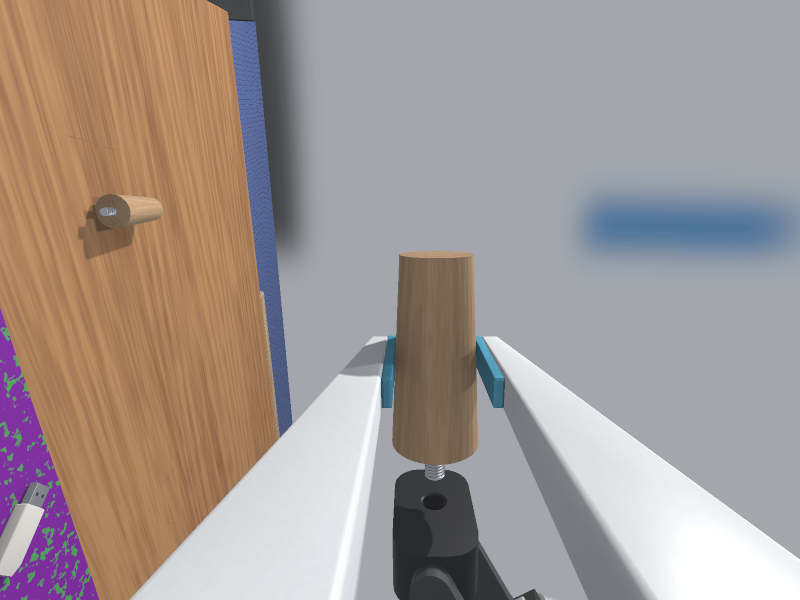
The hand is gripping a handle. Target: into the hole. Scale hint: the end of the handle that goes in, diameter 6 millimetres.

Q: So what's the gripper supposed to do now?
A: It's lined up and straight, so slide it straight in.
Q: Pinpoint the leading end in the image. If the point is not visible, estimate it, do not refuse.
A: (434, 474)
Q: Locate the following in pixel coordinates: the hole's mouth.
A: (433, 501)
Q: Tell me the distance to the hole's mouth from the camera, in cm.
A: 14.3 cm
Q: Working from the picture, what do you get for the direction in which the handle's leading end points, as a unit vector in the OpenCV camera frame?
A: [0.00, 0.98, 0.20]
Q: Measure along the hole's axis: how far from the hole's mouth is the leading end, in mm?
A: 8.5 mm
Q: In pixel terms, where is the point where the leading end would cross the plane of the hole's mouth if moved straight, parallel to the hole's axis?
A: (434, 500)
